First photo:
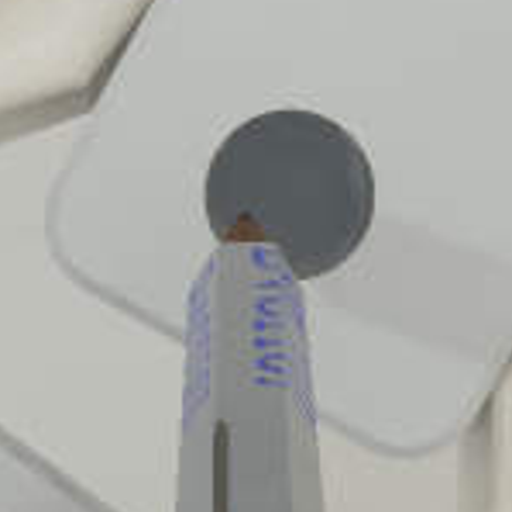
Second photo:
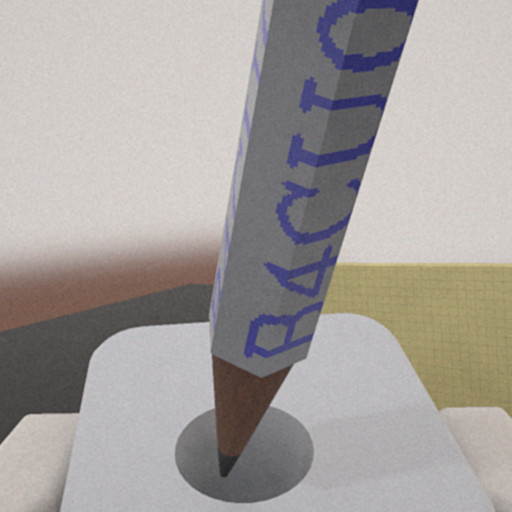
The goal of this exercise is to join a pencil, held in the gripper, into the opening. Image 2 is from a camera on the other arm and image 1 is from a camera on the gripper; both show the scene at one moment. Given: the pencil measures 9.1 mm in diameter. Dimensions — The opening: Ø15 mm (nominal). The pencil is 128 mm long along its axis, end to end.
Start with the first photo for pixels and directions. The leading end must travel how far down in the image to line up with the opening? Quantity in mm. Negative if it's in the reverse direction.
-1.9

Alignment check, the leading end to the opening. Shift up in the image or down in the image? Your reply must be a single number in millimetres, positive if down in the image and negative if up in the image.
-1.9
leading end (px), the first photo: x=244, y=217
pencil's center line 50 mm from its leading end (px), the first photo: x=248, y=437
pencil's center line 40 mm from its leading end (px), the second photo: x=309, y=112
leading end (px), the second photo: x=223, y=473
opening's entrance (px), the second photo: x=244, y=448
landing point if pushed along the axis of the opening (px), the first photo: x=244, y=217
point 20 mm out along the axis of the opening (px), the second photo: x=242, y=285
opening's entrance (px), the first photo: x=289, y=195

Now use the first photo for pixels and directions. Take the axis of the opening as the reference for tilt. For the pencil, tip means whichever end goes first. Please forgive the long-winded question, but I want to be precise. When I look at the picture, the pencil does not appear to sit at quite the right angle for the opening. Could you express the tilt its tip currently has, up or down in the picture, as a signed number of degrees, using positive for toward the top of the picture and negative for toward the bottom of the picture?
+15°

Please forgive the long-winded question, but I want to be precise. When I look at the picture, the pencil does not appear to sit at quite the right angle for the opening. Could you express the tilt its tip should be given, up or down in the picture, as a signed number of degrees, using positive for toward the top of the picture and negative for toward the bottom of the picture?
-15°
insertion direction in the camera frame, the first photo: [0.01, -0.06, 1.00]
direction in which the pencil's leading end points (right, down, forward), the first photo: [-0.01, -0.31, 0.95]
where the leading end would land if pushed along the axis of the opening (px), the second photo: x=223, y=475

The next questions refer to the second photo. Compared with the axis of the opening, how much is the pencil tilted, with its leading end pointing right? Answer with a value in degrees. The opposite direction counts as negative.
-9

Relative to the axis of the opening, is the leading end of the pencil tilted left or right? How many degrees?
left, 9°

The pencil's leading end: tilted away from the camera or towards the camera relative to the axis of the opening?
away

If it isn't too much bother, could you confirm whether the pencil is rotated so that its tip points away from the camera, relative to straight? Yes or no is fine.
Yes
